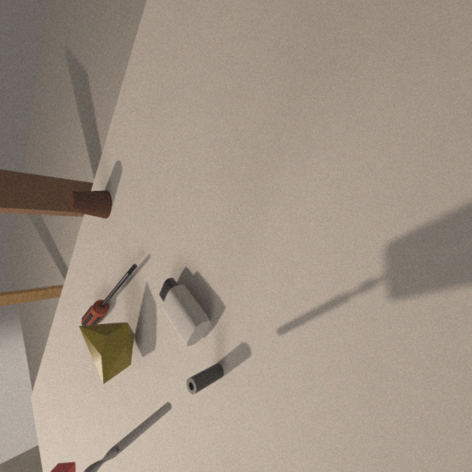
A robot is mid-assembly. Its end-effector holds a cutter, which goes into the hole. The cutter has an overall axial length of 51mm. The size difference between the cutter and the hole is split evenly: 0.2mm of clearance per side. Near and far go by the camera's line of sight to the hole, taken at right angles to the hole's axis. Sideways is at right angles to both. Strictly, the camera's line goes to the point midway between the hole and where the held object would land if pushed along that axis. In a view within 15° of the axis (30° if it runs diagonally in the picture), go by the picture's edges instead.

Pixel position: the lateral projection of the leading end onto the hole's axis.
(164, 401)
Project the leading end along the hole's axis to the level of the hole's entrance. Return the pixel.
(196, 389)
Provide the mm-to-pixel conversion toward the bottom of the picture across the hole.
2.3
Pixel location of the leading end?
(169, 405)
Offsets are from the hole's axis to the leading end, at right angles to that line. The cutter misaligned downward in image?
Yes
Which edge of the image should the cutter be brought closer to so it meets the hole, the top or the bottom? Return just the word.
top
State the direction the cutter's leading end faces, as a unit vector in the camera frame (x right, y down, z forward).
[0.59, -0.13, 0.80]
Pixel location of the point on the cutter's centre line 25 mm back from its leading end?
(111, 454)
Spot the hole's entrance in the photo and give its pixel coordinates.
(191, 386)
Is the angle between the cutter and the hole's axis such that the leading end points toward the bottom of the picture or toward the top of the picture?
up
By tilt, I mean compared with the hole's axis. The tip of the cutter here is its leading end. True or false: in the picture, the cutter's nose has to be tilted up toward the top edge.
False
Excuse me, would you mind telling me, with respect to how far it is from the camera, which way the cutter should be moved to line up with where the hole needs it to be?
Farther from the camera
